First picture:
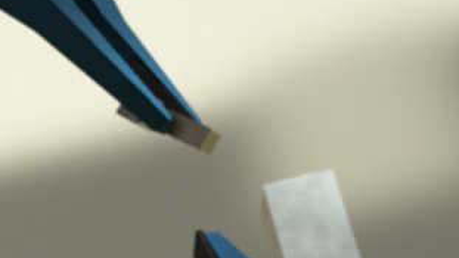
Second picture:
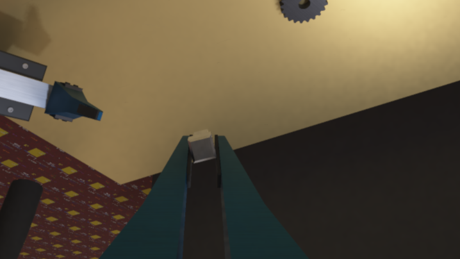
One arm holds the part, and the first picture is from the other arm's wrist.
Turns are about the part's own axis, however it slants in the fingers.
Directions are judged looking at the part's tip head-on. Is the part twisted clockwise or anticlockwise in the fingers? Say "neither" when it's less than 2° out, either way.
Clockwise

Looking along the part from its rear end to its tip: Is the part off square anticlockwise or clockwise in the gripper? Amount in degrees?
14° anticlockwise

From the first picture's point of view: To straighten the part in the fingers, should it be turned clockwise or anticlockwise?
Anticlockwise

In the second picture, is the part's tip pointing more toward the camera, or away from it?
Away
